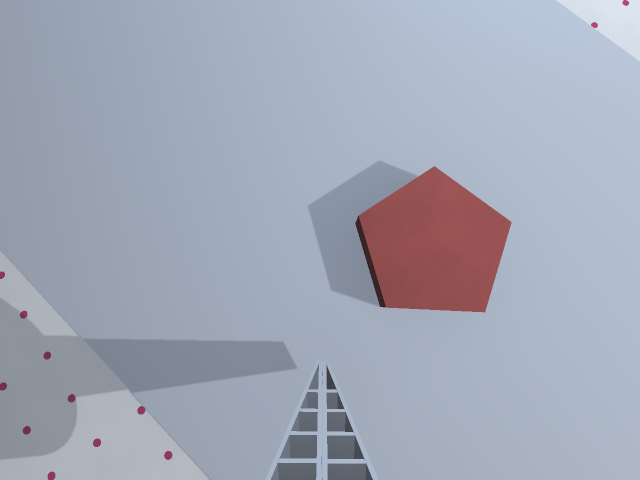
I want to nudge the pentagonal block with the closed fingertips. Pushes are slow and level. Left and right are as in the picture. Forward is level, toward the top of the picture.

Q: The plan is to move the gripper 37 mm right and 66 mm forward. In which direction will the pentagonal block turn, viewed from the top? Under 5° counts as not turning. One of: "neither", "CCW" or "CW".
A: CW

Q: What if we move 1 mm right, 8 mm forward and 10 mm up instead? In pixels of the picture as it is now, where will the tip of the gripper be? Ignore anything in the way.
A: (325, 356)

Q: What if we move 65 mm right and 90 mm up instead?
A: (631, 456)
